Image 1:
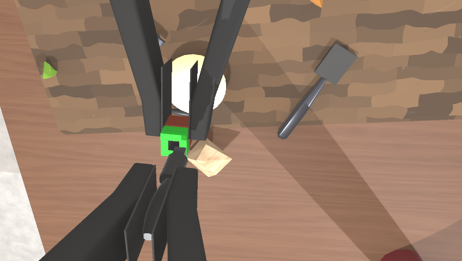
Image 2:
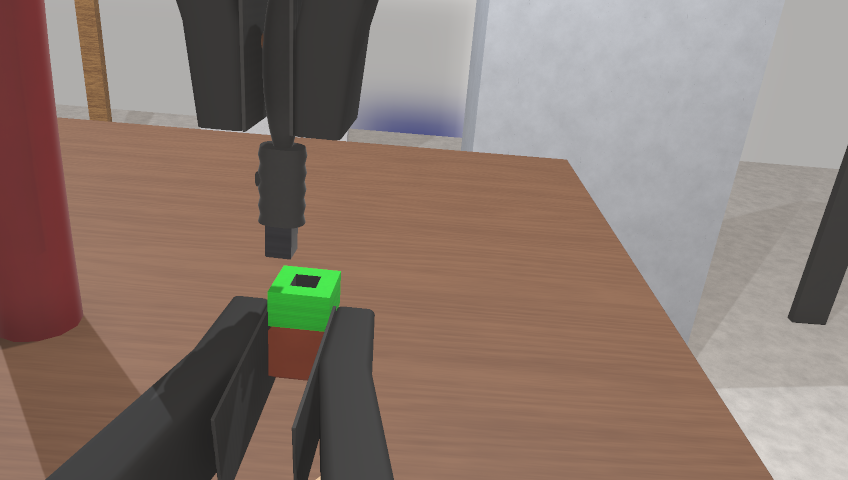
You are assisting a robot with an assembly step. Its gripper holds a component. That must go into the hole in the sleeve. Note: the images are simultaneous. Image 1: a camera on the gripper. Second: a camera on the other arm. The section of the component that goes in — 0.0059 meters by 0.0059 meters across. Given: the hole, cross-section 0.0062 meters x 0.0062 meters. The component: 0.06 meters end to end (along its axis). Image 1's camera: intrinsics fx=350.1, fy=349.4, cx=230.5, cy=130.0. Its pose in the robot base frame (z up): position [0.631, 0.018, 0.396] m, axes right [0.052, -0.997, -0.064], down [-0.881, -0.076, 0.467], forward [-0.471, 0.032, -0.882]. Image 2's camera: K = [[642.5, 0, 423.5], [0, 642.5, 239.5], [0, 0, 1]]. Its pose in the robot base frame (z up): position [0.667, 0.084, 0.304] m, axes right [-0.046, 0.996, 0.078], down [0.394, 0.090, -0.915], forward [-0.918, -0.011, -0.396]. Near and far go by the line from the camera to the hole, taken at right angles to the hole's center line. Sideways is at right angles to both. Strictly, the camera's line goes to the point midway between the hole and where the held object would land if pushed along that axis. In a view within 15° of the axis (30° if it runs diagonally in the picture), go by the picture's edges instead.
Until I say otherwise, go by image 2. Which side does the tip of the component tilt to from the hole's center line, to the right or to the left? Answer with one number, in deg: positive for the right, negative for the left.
-1
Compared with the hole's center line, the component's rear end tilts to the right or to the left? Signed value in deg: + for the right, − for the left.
1
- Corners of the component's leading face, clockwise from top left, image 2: (272, 246), (297, 249), (291, 260), (265, 257)
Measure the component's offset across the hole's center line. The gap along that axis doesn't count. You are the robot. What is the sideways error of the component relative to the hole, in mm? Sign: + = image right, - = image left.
-5.6 mm
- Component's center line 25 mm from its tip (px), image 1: (169, 180)
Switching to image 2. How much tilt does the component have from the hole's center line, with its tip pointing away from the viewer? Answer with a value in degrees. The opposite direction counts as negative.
0
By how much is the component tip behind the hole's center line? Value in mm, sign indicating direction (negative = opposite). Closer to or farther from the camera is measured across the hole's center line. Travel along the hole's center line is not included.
-0.1
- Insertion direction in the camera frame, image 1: [0.07, -0.48, 0.88]
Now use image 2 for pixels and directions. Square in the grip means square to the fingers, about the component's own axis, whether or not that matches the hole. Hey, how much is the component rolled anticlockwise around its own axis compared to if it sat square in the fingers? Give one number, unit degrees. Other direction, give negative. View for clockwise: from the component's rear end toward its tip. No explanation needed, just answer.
0
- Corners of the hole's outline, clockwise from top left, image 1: (167, 140), (179, 141), (179, 151), (168, 150)
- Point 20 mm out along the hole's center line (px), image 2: (306, 201)
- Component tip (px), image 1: (180, 151)
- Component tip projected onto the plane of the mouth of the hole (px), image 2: (281, 281)
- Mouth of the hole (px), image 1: (173, 145)
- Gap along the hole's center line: 7.2 mm
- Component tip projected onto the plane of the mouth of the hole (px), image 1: (183, 144)
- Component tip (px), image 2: (281, 253)
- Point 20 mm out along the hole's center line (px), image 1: (165, 166)
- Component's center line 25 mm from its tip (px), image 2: (282, 147)
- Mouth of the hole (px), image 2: (305, 280)
